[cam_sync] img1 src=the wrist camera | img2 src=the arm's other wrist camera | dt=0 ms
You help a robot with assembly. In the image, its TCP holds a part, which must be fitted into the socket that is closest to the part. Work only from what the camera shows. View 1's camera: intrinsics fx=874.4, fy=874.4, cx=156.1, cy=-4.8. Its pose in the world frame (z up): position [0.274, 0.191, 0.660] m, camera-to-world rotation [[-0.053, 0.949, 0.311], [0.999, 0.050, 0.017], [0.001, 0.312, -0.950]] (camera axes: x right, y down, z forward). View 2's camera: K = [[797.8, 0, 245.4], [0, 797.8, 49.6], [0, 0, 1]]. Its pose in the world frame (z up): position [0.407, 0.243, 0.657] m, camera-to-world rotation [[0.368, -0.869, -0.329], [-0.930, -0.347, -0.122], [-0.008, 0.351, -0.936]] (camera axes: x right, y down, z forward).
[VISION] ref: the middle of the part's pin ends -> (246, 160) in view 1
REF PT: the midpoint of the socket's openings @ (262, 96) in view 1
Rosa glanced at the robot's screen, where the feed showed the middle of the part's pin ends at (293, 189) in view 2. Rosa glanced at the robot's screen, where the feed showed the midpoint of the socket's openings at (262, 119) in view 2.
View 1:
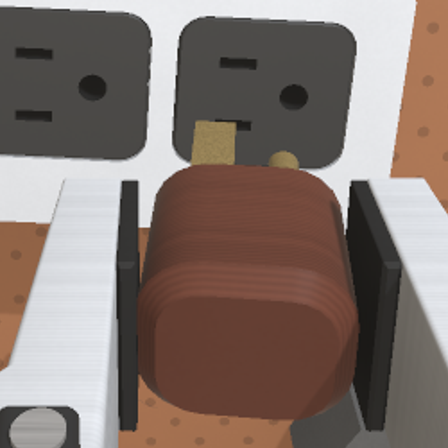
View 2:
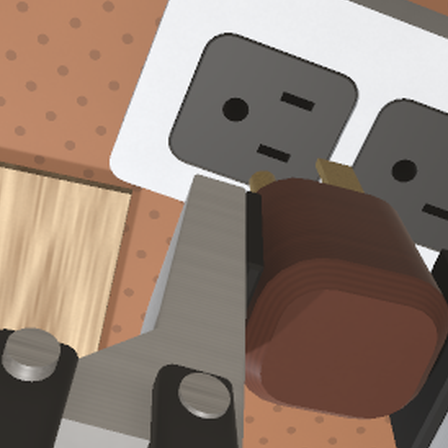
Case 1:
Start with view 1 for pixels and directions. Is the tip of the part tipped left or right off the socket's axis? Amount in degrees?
Right, 7°
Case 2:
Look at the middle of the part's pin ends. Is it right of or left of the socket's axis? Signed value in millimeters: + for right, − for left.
-5.3
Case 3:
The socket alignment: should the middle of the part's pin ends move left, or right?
Right
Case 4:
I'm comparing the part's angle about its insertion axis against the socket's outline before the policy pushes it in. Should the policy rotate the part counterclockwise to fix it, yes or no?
No.
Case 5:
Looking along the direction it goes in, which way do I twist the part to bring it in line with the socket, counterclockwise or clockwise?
Twist it 3° clockwise.
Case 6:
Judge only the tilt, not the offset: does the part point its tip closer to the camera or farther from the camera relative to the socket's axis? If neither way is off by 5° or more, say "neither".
neither
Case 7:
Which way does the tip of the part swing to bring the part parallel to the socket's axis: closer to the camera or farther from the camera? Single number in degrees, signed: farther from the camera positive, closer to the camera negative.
2
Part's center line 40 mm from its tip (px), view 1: (244, 341)
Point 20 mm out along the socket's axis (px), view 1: (276, 146)
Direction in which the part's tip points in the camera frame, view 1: [0.10, -0.37, 0.93]
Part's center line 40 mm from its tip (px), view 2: (344, 341)
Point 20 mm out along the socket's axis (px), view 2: (263, 167)
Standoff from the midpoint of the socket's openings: 24.7 mm
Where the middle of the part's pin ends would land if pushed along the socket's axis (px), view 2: (287, 127)
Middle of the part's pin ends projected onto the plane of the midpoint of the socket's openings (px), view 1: (233, 96)
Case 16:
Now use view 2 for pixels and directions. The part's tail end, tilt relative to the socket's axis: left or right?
Right
